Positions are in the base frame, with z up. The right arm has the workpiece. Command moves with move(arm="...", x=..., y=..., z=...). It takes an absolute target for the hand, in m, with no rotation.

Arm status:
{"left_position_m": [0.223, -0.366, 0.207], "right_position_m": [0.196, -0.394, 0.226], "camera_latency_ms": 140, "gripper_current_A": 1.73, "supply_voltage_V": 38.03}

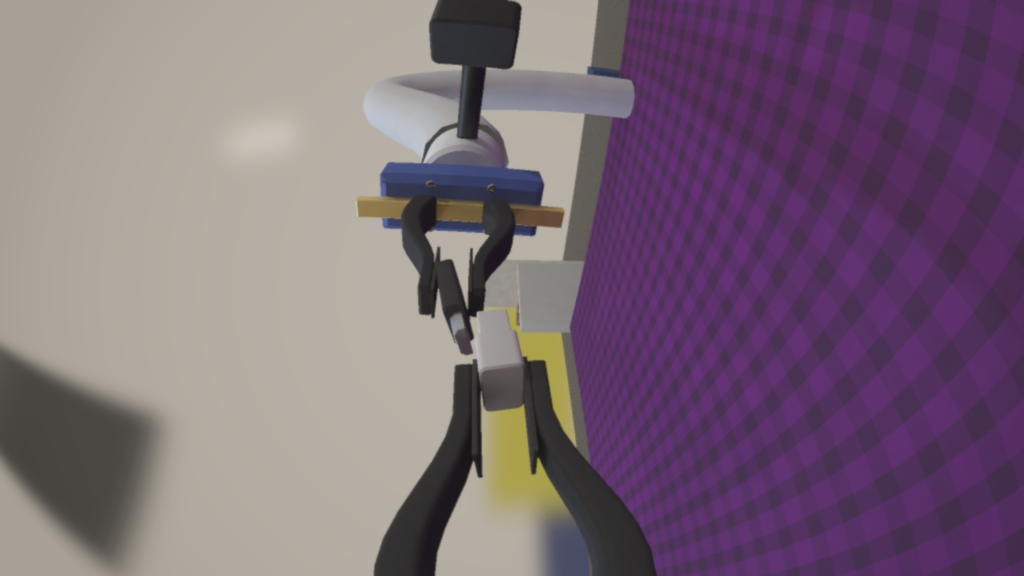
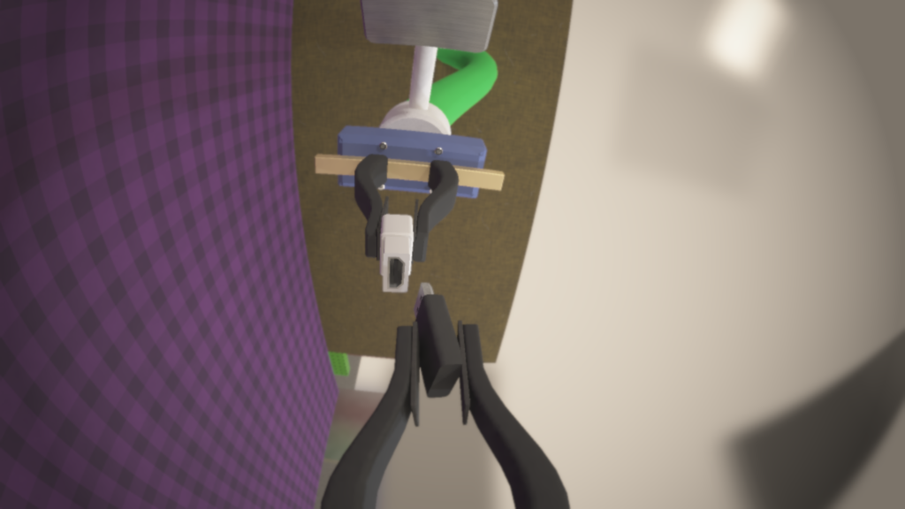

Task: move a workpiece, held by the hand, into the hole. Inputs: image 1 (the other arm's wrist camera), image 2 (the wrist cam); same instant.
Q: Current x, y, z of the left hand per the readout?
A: [0.223, -0.366, 0.207]
